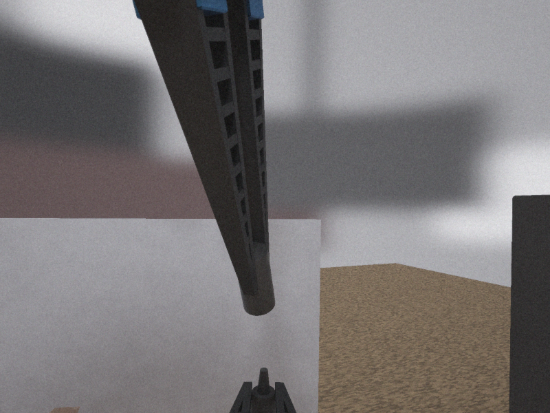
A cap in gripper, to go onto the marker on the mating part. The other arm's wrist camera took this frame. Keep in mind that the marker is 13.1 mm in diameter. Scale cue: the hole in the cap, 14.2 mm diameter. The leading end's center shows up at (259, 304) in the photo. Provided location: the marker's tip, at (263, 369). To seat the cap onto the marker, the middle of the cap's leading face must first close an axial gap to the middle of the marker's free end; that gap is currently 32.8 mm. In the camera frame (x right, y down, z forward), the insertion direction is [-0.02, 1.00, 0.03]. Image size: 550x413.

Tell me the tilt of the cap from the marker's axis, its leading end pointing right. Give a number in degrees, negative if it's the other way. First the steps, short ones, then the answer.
Leading end at (259, 304)
10 mm back along its center line: (256, 288)
If it were straight, that would be at (259, 284)
The difference has a component of 2.9 px left
At about 2.02 px/mm, that's 2.9 / 2.02 = 1.4 mm
Its rear end leans asin(1.4 / 10) = 8° that way, so its leading end points right
Answer: +8

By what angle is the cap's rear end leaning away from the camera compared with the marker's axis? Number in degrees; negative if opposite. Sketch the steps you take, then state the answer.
If it were straight, the cap would be seen about 72° from end-on
It's seen about 47° from end-on
Its rear end leans 72 - 47 = 25° toward the camera, so its leading end points away from the camera
Answer: -25
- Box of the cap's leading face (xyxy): [243, 293, 275, 316]
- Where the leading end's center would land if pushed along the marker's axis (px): (258, 368)
